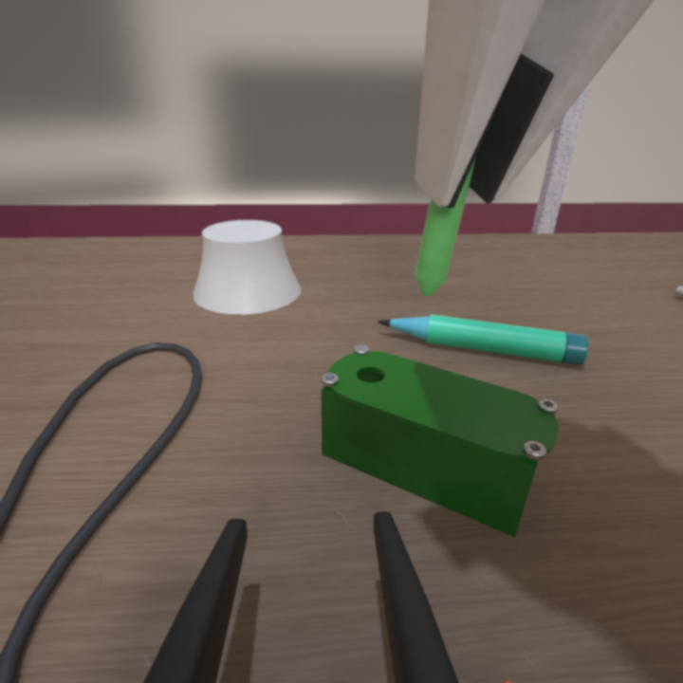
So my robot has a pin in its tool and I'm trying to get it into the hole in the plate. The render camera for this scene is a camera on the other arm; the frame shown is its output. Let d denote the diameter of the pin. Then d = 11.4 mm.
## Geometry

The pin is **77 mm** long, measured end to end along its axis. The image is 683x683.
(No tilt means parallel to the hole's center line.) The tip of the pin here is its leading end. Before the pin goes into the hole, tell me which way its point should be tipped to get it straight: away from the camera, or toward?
Away
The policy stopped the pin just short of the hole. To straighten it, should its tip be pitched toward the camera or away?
Its tip should be pitched away from the camera.
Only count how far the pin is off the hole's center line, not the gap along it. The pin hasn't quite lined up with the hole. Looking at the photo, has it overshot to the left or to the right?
It has overshot to the right.
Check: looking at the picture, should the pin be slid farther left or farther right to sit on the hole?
Farther left
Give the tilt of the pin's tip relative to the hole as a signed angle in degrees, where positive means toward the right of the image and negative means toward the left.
-6°
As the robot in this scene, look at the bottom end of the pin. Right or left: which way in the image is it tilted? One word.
left
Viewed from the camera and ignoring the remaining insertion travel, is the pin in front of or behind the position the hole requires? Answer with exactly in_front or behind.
behind
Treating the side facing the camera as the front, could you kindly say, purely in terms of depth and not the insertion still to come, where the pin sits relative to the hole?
Behind it
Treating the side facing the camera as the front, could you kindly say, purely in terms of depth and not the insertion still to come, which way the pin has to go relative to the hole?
Toward the front
